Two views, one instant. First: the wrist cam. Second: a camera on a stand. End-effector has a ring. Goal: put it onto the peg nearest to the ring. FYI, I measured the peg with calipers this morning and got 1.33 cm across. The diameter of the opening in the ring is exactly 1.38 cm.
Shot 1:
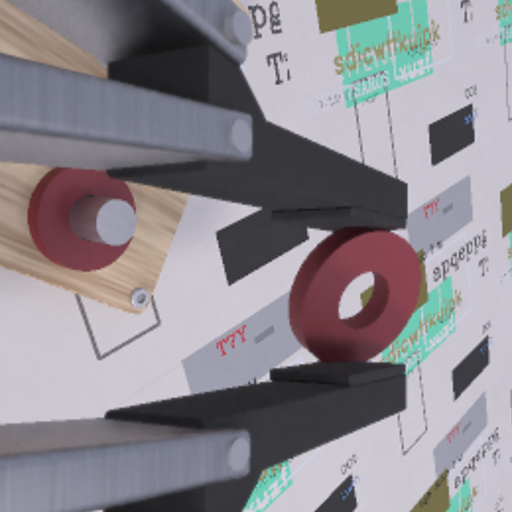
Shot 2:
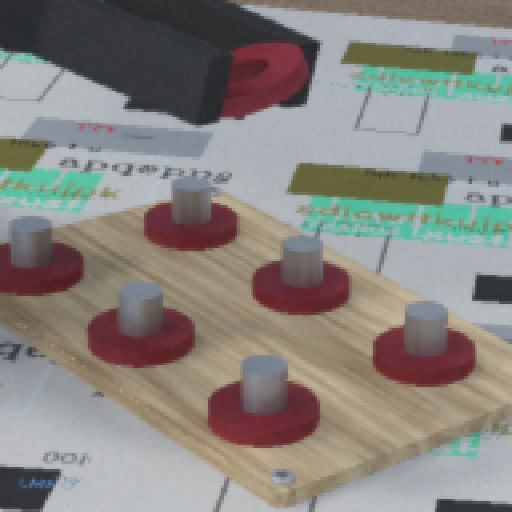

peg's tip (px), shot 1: (116, 222)
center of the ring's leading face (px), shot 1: (349, 290)
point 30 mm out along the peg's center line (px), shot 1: (186, 234)
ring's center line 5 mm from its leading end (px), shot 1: (362, 299)
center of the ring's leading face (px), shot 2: (251, 89)
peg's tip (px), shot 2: (264, 364)
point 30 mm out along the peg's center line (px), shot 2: (264, 271)
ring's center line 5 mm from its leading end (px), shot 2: (245, 73)
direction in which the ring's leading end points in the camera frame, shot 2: [0.21, 0.81, 0.55]
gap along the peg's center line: 86.3 mm
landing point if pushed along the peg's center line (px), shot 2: (250, 372)
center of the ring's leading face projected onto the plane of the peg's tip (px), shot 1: (113, 243)
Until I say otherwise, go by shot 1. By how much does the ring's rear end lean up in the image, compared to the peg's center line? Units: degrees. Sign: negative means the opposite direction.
-15
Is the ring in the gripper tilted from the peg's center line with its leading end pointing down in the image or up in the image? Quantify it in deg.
15° up
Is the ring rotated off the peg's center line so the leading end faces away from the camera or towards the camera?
away
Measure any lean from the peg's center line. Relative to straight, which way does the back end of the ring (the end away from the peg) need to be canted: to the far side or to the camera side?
Far side
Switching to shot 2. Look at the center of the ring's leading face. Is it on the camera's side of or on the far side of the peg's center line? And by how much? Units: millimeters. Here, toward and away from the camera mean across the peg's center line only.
4.8 mm to the camera's side
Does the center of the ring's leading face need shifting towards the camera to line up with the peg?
no
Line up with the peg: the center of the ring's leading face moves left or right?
right
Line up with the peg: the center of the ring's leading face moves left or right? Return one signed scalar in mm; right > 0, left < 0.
4.0
